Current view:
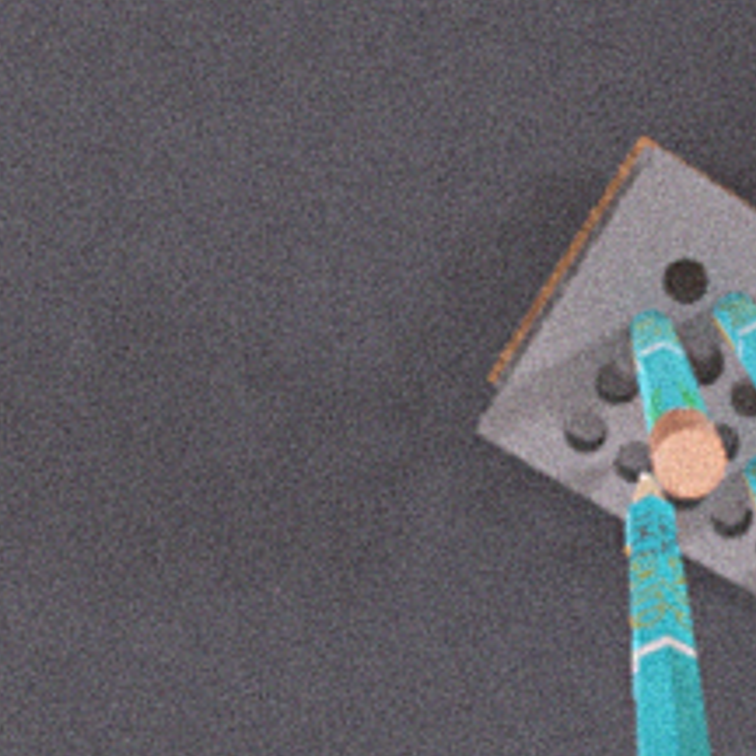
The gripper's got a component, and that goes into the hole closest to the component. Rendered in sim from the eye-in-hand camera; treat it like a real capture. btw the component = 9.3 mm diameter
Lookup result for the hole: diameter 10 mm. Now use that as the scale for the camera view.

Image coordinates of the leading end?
(645, 472)
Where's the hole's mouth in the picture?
(635, 462)
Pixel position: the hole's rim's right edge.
(658, 459)
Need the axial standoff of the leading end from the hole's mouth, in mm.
14.4 mm
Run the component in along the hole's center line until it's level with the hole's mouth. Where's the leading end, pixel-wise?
(641, 448)
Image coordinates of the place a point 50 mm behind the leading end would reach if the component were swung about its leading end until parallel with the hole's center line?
(662, 587)
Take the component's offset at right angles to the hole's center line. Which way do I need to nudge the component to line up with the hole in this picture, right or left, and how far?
Left, 1.8 mm
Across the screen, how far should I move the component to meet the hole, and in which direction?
1.8 mm to the left
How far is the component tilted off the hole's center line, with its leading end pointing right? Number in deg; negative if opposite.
1
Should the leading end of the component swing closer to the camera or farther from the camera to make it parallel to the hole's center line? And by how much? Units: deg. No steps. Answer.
farther, 2 degrees
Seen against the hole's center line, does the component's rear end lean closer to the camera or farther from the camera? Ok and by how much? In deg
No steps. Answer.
farther, 2 degrees
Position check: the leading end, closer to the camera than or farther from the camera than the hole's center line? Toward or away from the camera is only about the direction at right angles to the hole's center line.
closer
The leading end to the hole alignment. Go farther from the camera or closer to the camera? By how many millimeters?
farther, 2.9 mm
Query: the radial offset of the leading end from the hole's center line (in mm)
3.4 mm
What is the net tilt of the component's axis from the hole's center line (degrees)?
3 degrees
